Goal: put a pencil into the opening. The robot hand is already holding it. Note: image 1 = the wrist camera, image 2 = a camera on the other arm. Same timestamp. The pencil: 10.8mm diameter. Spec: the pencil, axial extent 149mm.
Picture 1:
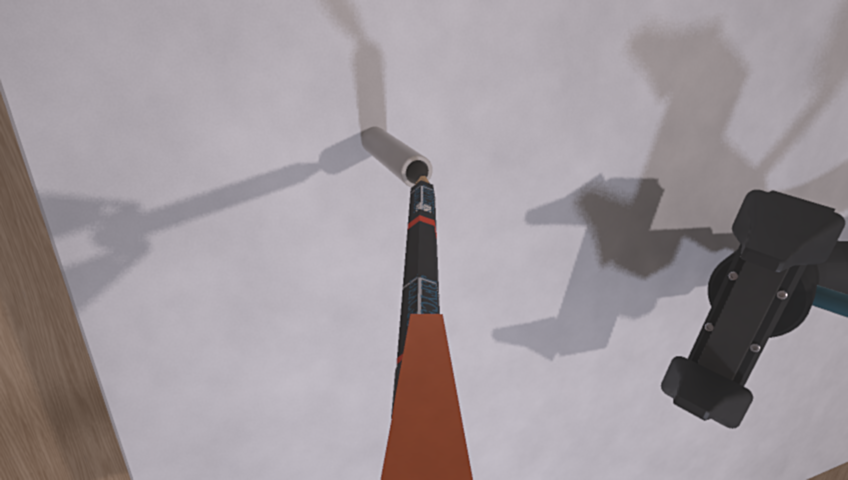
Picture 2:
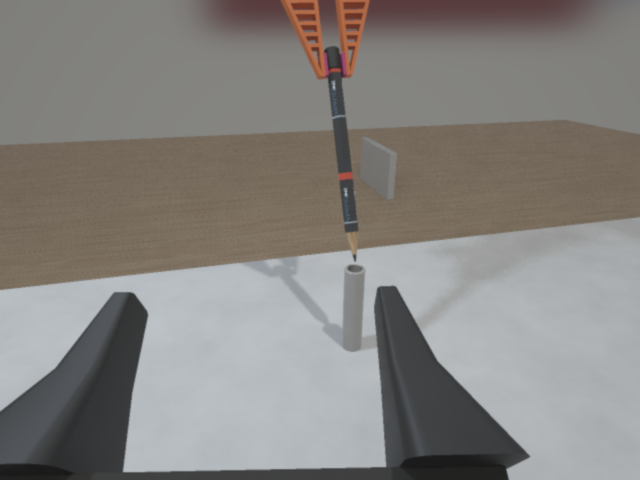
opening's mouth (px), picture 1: (417, 172)
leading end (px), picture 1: (423, 175)
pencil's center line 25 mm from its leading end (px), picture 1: (422, 195)
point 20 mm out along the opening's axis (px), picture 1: (433, 184)
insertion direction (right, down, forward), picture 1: [-0.36, -0.38, 0.85]
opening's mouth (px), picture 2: (354, 268)
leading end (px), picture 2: (355, 261)
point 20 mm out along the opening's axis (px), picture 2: (355, 243)
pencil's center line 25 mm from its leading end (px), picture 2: (351, 227)
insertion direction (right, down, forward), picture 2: [0.00, 0.91, 0.41]
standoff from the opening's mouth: 5.9 mm
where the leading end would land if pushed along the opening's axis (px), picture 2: (355, 269)
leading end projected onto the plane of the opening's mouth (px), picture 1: (418, 171)
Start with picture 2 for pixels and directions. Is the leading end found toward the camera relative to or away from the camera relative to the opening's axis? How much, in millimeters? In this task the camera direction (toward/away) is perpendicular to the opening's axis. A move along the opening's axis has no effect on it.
toward, 0.6 mm
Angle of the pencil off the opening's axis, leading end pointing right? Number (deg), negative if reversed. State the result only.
+9
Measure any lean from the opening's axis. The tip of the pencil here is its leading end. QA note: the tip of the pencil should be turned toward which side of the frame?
Left
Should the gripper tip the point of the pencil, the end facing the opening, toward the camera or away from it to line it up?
Away from it
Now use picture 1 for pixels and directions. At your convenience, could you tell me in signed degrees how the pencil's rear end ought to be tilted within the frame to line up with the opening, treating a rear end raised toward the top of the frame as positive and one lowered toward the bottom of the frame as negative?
+2°
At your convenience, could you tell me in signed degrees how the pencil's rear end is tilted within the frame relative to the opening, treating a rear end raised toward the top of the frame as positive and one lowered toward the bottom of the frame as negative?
-2°
